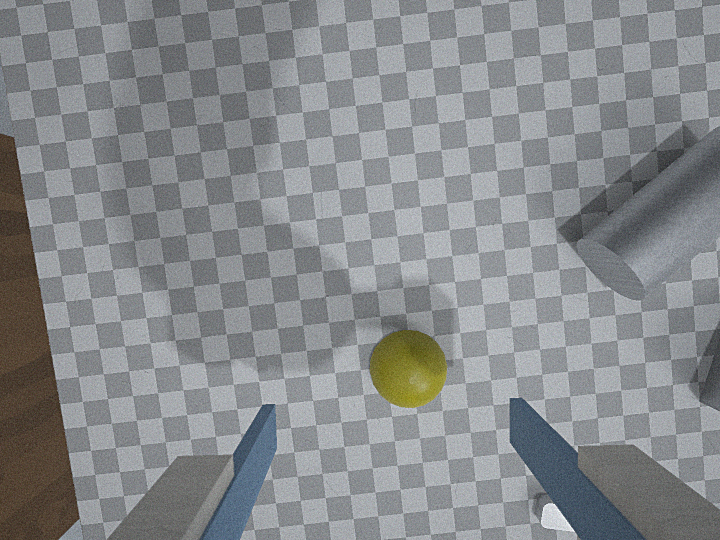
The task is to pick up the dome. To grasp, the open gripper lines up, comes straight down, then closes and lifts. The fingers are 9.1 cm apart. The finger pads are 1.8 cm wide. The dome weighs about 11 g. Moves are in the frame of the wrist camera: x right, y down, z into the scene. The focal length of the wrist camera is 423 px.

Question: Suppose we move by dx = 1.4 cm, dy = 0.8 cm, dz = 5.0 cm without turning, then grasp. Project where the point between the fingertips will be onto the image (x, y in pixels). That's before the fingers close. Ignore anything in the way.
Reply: (412, 402)

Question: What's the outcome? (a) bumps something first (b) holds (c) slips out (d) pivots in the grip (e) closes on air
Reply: c

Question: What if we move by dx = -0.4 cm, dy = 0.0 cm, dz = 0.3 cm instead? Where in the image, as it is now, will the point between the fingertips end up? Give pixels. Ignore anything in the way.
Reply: (382, 419)

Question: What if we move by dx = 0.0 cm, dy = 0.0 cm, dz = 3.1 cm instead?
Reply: (387, 398)
